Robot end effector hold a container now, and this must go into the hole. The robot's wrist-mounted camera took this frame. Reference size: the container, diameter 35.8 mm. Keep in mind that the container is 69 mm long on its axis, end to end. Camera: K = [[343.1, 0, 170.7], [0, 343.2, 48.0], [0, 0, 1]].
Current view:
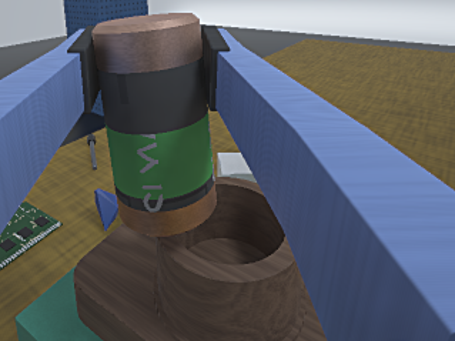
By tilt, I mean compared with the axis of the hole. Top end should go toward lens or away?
toward
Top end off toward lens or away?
away
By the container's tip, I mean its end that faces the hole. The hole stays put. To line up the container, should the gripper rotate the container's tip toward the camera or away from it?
Rotate the tip 2° away from the camera.
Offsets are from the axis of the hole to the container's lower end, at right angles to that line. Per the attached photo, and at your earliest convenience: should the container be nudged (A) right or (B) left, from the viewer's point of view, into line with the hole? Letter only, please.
A
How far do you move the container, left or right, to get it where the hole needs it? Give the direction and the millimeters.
22.2 mm right
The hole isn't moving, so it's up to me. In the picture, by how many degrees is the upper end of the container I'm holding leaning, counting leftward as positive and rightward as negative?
4°
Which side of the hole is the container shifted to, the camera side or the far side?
The camera side, 8.2 mm.
